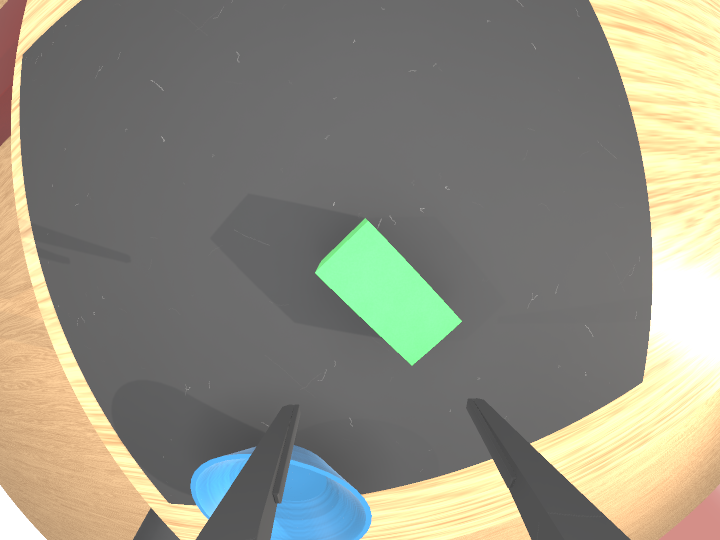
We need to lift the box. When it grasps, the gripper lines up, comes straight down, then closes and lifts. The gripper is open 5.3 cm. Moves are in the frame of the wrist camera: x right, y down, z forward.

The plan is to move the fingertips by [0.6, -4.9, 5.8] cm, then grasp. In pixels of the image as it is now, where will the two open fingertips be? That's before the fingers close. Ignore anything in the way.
[333, 257] and [443, 257]

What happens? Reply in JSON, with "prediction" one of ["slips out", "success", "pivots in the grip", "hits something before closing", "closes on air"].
{"prediction": "hits something before closing"}
